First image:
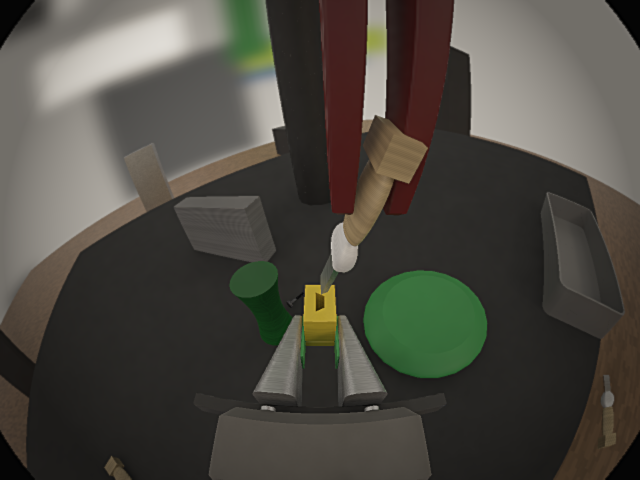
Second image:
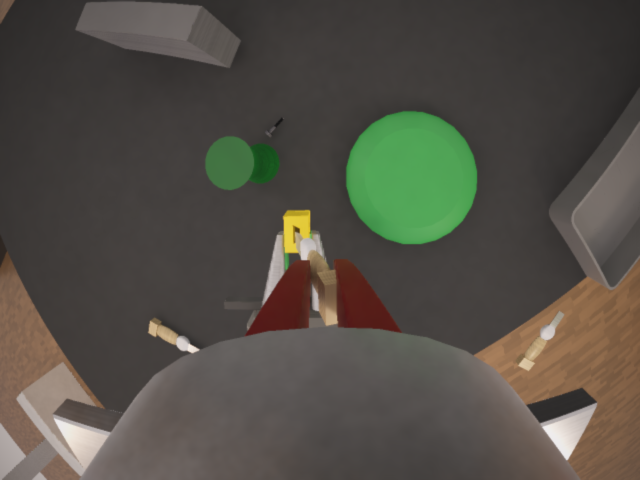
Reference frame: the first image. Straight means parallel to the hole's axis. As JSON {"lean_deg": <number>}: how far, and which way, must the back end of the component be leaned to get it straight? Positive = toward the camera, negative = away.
{"lean_deg": -8}
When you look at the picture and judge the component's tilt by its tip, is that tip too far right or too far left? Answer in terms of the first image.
The tip is too far left.
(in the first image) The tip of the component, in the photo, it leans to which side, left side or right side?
left
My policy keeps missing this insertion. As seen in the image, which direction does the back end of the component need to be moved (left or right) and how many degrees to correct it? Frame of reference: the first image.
Left, 16 degrees
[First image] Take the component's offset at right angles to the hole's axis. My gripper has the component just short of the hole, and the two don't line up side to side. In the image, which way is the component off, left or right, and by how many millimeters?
Right, 2 mm
